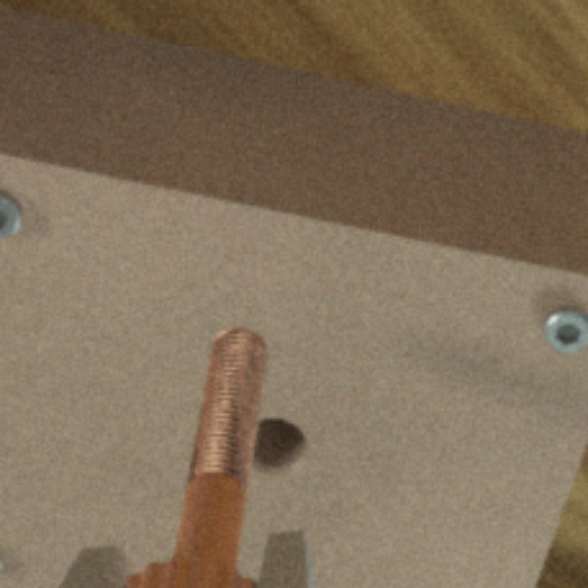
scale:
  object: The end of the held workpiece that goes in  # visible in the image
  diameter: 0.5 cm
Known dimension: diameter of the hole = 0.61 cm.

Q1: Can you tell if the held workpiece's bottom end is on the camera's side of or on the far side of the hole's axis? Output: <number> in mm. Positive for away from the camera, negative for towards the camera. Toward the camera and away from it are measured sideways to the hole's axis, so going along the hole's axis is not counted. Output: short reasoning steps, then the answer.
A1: Tip at [240, 349], hole at [275, 446]
Gap along the axis ≈ 8.1 mm
Pushed straight in, it lands at [249, 297]
Its miss has a component of 142.9 px towards the camera
Scale that way ≈ 8.66 px/mm
Offset = 142.9 / 8.66 = 16.5 mm
Final answer: -16.5

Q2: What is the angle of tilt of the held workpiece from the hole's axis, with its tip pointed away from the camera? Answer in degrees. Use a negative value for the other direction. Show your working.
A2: Tip at [240, 349]
30 mm back along its center line: [202, 579]
If it were straight, that would be at [202, 579]
The difference has a component of 0.0 px towards the camera
At about 9.6 px/mm, that's 0.0 / 9.6 = 0.0 mm
Its tail end leans asin(0.0 / 30) = 0° that way
Final answer: 0

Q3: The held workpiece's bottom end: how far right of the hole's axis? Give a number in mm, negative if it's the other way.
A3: -4.4

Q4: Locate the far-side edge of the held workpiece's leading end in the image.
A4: [237, 371]

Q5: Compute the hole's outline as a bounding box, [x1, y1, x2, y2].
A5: [244, 421, 305, 470]

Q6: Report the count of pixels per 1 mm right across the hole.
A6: 10.3

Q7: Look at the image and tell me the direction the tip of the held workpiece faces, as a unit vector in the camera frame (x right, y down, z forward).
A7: [0.03, -0.73, 0.69]

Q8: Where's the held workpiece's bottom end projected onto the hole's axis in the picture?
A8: [267, 499]
